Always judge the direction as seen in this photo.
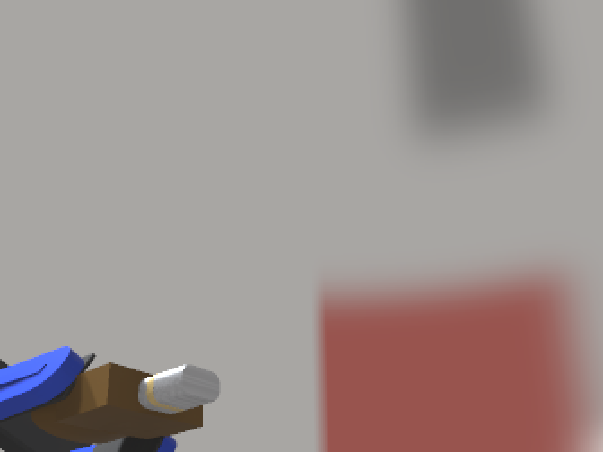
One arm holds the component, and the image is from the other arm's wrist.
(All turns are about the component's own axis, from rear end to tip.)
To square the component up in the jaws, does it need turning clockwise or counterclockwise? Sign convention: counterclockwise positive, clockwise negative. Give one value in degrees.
-27
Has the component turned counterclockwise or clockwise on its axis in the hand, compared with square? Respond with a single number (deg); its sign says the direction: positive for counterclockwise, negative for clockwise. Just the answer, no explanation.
27
